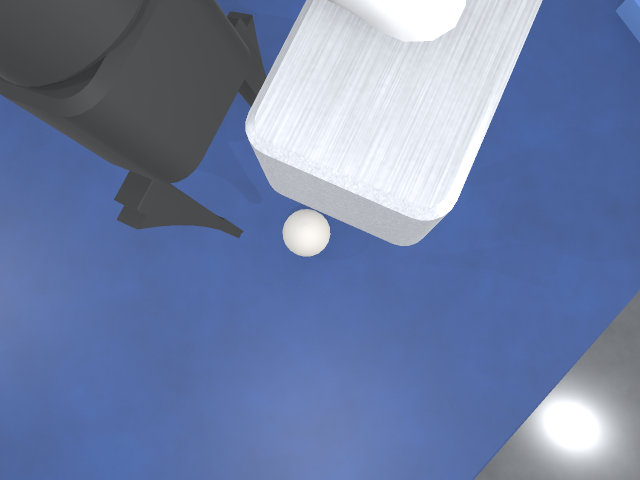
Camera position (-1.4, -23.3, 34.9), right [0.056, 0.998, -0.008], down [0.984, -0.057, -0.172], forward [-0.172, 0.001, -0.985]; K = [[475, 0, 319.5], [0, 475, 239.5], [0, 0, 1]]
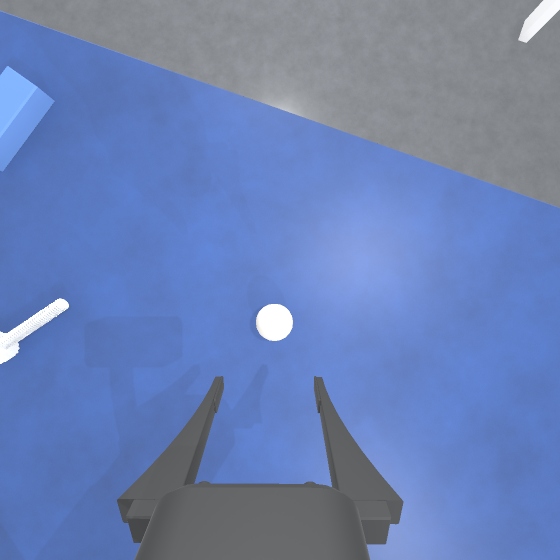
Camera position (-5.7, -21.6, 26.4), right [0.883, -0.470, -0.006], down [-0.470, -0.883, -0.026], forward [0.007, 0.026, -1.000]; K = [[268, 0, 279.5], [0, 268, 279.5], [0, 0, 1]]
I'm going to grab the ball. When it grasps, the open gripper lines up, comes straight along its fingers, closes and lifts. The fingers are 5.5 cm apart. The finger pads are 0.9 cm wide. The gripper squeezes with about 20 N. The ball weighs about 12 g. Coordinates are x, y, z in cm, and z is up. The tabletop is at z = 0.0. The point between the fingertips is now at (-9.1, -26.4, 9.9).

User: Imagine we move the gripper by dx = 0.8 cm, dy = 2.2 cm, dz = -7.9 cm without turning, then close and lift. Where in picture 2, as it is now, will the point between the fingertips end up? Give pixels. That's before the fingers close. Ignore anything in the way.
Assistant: (270, 325)

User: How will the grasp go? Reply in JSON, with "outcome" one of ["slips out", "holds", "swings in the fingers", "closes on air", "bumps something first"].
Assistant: {"outcome": "holds"}

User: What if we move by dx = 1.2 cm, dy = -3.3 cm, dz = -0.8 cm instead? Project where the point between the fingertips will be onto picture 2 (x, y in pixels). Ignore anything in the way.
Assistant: (309, 415)

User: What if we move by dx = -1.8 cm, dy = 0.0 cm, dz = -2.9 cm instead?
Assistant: (248, 379)
